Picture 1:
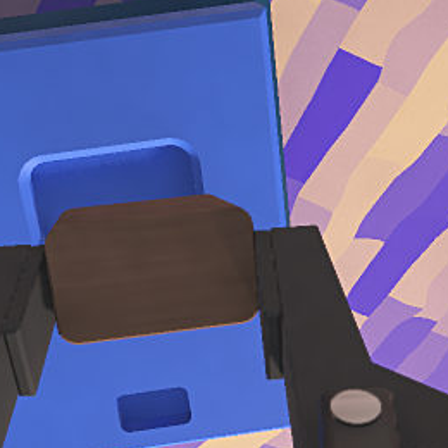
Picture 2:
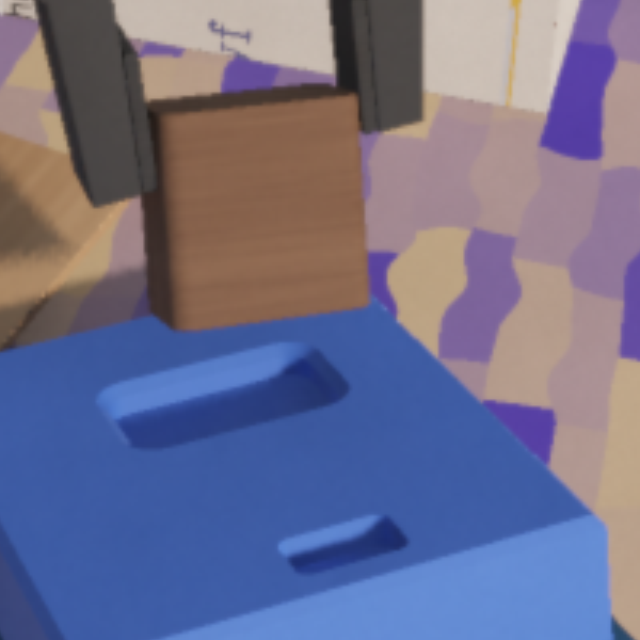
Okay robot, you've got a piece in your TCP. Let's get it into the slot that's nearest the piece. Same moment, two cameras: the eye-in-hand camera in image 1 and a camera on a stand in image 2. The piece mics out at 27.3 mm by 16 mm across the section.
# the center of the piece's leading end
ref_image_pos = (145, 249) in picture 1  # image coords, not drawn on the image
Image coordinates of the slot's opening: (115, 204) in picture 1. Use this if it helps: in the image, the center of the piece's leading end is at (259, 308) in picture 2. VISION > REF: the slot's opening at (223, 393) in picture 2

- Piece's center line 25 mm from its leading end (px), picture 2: (246, 122)

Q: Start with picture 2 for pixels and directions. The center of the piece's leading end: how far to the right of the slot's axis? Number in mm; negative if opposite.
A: 6

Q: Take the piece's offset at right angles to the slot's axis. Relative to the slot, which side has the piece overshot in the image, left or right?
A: Right

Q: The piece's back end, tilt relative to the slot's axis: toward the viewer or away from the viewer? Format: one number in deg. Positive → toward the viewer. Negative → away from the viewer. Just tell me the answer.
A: -13.2

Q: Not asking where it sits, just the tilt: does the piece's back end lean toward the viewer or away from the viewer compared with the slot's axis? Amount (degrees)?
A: Away, 13.2°
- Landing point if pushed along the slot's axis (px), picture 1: (146, 223)
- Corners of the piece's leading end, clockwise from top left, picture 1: (55, 209), (221, 192), (230, 286), (68, 306)
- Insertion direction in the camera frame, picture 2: [0.07, 0.94, 0.33]
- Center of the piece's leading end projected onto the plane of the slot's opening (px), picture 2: (267, 398)
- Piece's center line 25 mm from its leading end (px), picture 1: (154, 272)
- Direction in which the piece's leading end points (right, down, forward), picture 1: [-0.16, -0.20, 0.97]

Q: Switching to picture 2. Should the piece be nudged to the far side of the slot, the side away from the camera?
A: Yes

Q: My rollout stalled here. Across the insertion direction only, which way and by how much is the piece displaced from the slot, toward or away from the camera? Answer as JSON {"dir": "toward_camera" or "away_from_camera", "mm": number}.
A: {"dir": "toward_camera", "mm": 3}
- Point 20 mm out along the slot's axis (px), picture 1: (109, 241)
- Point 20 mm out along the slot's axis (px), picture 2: (209, 259)

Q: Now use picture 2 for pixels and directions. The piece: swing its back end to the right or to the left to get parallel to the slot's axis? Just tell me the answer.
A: Left

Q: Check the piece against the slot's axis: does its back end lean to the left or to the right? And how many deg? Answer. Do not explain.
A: Right, 1.7°

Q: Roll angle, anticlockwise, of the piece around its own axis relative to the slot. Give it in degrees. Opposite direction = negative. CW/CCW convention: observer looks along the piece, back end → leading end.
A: -2.8
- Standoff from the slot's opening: 13 mm

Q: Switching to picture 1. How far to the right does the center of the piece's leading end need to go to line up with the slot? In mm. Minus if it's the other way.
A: -6

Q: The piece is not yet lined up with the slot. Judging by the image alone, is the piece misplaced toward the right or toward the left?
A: Toward the right
